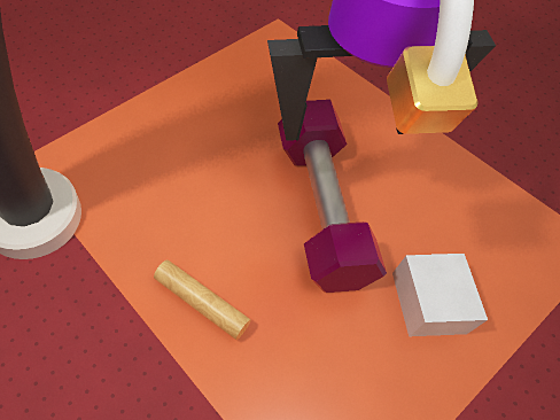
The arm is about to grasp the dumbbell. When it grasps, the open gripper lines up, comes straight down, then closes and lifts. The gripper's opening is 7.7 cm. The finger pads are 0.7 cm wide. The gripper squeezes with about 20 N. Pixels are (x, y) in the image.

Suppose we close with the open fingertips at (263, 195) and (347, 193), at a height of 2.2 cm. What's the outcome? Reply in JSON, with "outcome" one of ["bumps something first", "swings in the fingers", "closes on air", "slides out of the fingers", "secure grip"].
{"outcome": "secure grip"}
